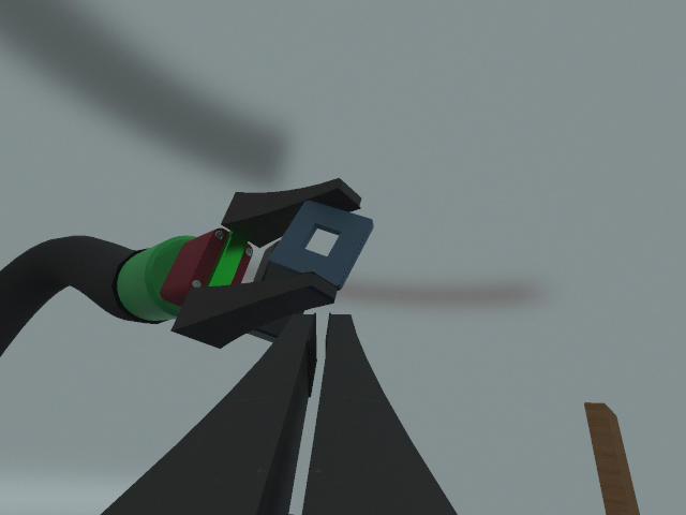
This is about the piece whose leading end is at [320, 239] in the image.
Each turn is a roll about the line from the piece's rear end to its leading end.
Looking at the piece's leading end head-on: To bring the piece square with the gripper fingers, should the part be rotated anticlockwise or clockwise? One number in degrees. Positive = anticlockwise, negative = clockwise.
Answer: 12.9
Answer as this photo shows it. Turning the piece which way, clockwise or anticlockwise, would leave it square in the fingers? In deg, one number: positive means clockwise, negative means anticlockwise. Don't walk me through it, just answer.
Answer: -12.9
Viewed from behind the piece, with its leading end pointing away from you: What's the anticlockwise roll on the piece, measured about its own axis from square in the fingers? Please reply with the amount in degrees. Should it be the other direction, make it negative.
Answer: 12.9
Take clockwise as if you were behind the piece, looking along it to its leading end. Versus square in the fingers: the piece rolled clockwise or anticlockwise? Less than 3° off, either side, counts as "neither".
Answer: Anticlockwise
